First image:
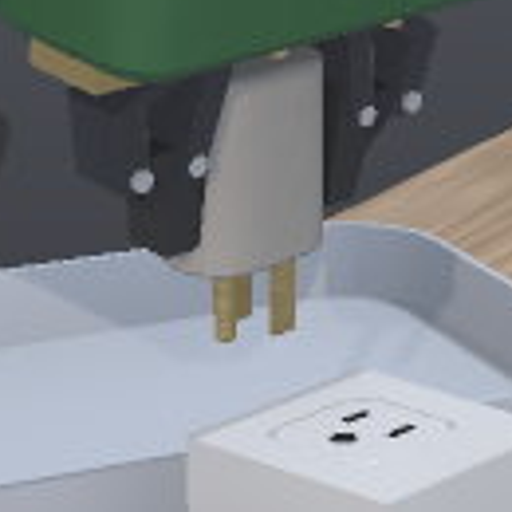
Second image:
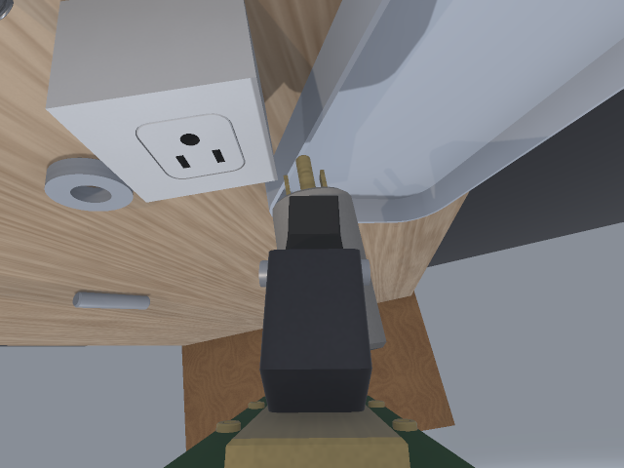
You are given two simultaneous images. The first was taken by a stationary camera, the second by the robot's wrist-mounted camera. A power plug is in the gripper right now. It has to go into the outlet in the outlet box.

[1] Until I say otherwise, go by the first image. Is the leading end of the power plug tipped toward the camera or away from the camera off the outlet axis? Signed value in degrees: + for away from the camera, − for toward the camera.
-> 1
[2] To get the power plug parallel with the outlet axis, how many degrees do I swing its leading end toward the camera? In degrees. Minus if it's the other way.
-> 1
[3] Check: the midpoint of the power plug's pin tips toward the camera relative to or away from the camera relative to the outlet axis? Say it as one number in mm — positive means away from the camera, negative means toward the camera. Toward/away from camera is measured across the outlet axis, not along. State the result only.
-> 25.3
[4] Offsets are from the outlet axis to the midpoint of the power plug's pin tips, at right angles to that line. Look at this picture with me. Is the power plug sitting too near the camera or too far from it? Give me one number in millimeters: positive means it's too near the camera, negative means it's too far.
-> -25.3 mm
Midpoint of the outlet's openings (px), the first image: [362, 430]
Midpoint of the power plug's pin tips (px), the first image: [244, 332]
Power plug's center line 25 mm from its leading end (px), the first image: [242, 221]
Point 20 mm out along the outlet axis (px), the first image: [361, 340]
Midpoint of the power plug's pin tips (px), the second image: [303, 168]
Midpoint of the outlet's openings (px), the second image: [196, 150]
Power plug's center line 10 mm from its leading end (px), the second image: [308, 194]
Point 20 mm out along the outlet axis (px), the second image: [199, 201]
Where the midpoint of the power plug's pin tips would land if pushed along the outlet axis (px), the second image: [296, 136]
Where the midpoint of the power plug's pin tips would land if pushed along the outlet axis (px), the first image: [246, 390]
